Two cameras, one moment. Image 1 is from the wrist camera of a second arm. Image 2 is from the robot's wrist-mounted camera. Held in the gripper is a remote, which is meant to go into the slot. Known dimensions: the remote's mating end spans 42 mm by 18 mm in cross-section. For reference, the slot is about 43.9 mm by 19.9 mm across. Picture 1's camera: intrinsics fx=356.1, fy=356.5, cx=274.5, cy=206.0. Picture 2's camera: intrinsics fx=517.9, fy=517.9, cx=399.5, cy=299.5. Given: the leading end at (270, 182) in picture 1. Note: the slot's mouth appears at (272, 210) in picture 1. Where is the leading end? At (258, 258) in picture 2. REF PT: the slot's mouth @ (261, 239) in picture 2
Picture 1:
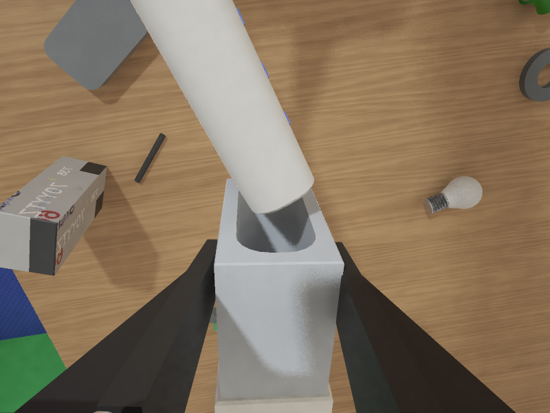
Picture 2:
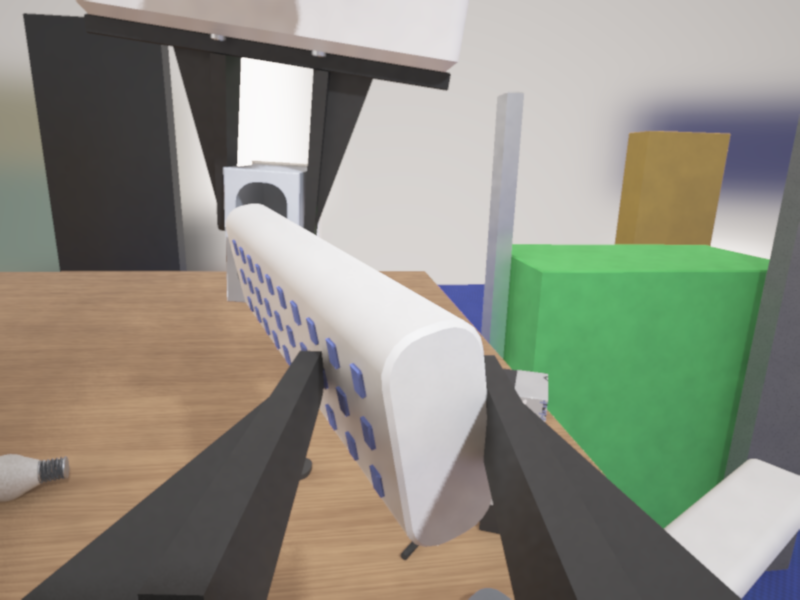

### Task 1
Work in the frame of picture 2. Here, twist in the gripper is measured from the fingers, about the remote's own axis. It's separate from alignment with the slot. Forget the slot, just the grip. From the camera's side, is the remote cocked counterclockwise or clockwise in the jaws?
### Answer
counterclockwise
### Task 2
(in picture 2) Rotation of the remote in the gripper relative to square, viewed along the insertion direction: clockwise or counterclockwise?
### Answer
Counterclockwise
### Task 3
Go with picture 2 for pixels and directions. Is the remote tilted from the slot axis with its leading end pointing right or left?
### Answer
left
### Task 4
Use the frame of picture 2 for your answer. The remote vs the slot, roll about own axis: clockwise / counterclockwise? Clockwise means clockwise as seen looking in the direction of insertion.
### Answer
counterclockwise
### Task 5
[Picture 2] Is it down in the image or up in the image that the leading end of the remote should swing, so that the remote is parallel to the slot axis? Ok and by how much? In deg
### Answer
down, 2°
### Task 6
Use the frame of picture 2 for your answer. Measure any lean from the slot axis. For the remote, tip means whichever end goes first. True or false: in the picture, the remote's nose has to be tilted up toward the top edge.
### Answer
False
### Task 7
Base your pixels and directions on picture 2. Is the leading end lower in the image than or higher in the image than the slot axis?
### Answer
lower
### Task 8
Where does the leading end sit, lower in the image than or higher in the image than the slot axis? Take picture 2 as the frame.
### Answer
lower
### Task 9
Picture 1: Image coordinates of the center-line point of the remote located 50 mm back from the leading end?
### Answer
(177, 5)
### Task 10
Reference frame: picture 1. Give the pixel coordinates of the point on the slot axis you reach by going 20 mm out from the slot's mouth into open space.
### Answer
(274, 141)
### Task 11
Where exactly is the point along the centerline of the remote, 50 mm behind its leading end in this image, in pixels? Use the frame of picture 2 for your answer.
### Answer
(296, 295)
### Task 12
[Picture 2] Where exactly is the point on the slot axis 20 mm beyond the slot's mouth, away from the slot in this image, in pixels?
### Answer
(247, 249)
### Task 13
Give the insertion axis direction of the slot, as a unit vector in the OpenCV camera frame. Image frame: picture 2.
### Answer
[0.00, -0.29, 0.96]
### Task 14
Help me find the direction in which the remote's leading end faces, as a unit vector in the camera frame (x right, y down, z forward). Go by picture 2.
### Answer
[-0.45, -0.29, 0.84]
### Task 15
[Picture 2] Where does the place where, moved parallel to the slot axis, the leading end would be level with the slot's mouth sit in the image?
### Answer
(263, 255)
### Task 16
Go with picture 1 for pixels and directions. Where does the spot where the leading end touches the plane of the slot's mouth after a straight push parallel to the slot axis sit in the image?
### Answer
(269, 201)
